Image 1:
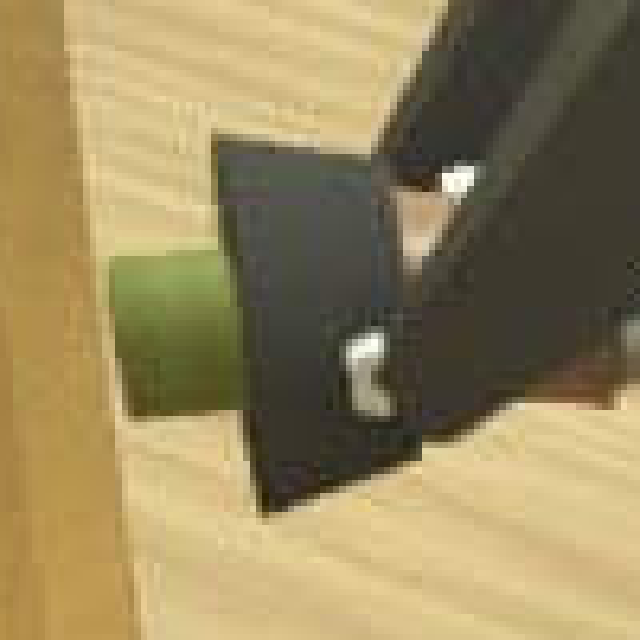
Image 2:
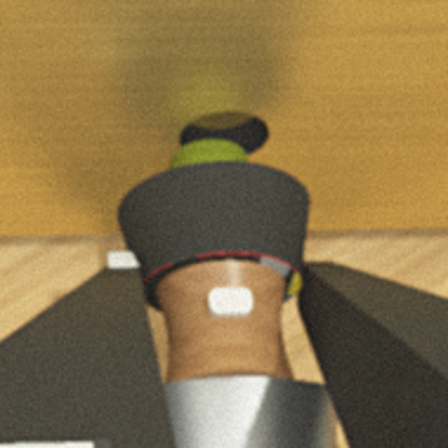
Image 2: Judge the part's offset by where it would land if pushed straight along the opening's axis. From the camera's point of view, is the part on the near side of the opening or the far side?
The far side.
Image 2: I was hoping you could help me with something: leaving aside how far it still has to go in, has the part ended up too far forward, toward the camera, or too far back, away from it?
back
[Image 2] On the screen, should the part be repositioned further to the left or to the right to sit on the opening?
It should be repositioned further to the right.
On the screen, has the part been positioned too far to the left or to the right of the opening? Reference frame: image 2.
It has been positioned too far to the left.
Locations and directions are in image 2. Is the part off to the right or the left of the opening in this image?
The left
